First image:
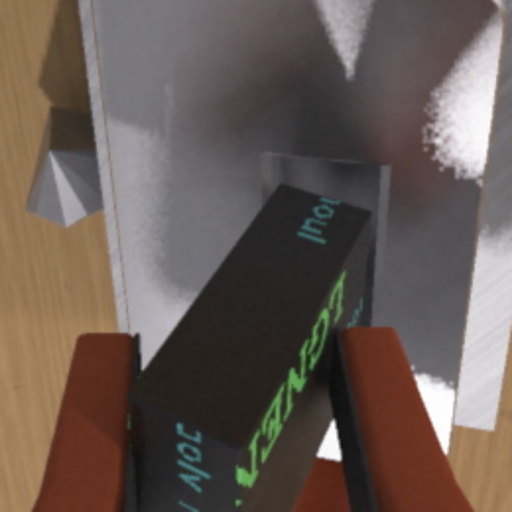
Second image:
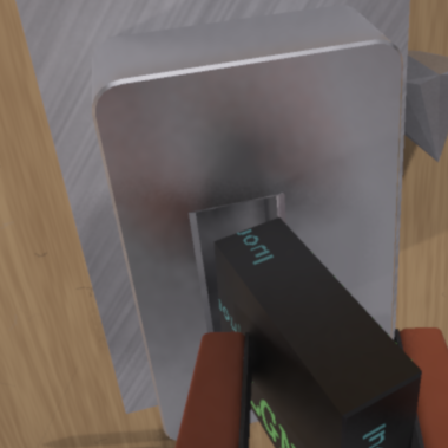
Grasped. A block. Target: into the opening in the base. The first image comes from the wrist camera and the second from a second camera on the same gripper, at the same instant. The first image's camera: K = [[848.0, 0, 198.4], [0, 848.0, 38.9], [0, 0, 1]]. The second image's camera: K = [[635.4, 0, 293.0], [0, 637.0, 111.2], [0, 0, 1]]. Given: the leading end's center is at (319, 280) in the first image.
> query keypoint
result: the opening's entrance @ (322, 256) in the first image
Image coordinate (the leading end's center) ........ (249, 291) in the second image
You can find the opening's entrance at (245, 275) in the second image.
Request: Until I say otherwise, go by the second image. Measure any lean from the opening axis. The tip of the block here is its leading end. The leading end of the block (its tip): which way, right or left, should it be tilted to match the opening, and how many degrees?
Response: Right, 15°

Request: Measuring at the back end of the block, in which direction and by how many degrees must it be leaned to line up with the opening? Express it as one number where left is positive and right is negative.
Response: +15°

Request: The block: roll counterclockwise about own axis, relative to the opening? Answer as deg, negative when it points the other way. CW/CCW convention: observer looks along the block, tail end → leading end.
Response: -2

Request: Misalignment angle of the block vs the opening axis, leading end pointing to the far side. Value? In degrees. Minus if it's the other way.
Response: -3

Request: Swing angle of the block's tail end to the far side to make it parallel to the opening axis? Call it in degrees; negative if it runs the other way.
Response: -3

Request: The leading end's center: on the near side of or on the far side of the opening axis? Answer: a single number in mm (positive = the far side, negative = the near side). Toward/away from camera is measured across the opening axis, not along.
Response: 0
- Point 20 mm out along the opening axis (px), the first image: (307, 351)
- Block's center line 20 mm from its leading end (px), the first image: (267, 371)
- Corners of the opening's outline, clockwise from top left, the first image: (270, 160), (381, 171), (370, 343), (271, 329)
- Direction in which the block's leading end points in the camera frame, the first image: [0.47, -0.41, 0.78]
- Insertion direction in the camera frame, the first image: [0.23, -0.46, 0.86]
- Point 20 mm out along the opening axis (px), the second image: (267, 346)
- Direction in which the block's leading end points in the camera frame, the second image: [-0.51, -0.41, 0.76]
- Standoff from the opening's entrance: 5 mm
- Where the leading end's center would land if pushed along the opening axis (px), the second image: (244, 274)
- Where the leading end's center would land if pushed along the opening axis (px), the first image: (323, 257)
